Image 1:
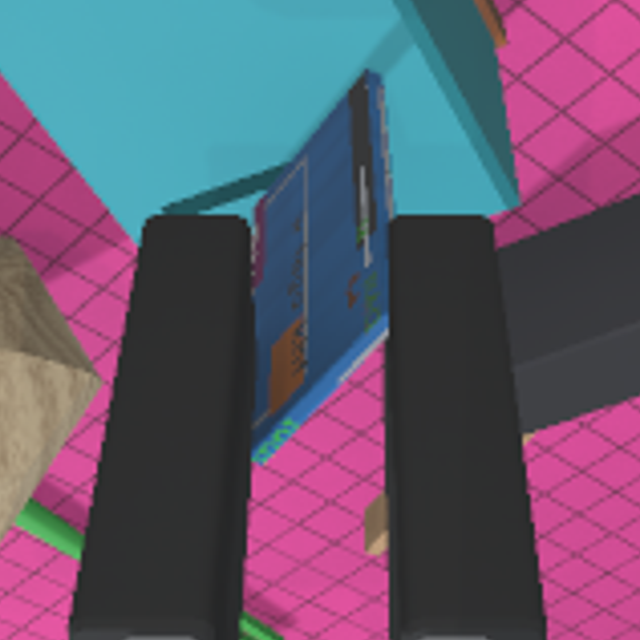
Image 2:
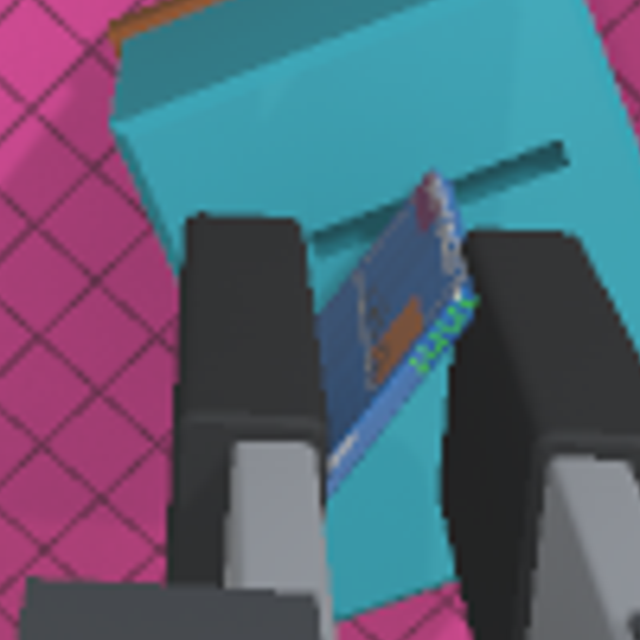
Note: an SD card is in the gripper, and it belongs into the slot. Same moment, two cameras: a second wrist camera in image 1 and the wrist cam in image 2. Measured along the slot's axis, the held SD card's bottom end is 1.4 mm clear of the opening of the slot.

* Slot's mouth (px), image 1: (259, 182)
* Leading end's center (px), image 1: (315, 143)
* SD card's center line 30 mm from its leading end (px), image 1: (319, 375)
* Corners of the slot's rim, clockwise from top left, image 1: (159, 207), (352, 139), (363, 155), (171, 223)
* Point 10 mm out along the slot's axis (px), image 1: (254, 247)
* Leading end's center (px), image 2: (362, 275)
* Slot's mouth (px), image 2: (437, 200)
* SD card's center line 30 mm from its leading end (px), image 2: (377, 405)
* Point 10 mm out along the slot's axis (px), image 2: (450, 238)
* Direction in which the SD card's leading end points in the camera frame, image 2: [0.05, -0.24, 0.97]
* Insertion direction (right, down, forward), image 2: [0.02, -0.27, 0.96]
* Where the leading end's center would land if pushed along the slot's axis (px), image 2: (361, 269)
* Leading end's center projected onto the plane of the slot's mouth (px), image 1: (315, 134)
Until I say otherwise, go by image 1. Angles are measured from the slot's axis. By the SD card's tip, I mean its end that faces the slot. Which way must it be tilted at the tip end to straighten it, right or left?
right
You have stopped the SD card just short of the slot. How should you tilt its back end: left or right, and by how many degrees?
Left, 2.1°
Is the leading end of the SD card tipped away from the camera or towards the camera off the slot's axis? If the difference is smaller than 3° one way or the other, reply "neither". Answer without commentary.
neither
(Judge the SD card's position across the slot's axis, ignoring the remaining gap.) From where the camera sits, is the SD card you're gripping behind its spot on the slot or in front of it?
In front
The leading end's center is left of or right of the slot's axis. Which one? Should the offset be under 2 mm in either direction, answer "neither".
Right
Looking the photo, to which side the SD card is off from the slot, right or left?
Right
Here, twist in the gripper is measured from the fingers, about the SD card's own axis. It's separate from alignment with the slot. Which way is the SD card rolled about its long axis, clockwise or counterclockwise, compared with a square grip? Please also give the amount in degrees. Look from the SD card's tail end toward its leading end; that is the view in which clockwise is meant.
Clockwise, 31.9°
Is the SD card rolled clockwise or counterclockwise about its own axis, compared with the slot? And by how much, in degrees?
Counterclockwise, 32.8°
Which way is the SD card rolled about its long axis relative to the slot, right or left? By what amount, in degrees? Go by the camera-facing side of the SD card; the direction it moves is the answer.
Left, 32.8°
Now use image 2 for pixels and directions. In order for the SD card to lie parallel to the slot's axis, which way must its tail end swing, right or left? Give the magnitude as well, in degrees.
Right, 1.3°
